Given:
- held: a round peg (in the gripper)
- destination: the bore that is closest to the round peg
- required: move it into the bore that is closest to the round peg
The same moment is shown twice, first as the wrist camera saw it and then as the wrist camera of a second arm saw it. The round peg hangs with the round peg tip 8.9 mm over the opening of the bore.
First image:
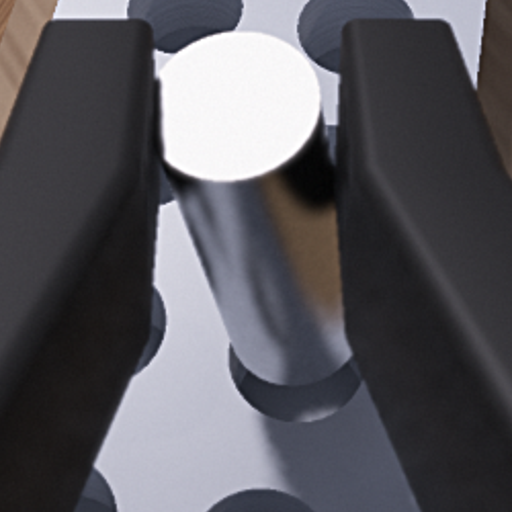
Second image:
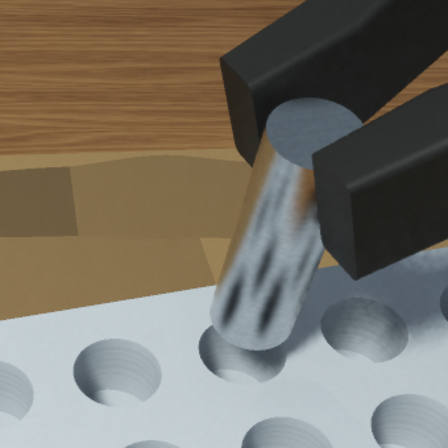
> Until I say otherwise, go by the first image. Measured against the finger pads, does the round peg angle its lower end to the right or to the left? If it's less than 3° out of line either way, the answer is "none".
right
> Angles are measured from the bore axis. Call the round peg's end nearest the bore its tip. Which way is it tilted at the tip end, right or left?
right
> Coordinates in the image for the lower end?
[295, 321]
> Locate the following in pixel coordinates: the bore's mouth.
[297, 355]
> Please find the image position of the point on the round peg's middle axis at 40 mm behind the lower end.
[235, 114]
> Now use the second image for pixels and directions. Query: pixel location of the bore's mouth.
[242, 350]
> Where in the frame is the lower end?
[251, 316]
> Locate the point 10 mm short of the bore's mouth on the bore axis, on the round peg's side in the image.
[252, 312]
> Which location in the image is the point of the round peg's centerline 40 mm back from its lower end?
[313, 142]
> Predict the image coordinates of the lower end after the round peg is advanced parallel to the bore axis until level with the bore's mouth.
[242, 350]
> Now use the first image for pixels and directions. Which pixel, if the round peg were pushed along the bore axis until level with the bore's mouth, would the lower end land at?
[297, 355]
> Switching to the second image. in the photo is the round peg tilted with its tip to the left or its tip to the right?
left
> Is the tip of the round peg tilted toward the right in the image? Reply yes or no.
no
